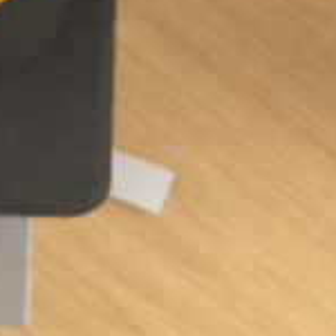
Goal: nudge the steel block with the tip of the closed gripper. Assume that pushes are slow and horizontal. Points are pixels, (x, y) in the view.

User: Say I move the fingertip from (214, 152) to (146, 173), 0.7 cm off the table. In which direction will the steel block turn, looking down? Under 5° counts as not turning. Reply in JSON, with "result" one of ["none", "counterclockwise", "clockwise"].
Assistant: {"result": "clockwise"}
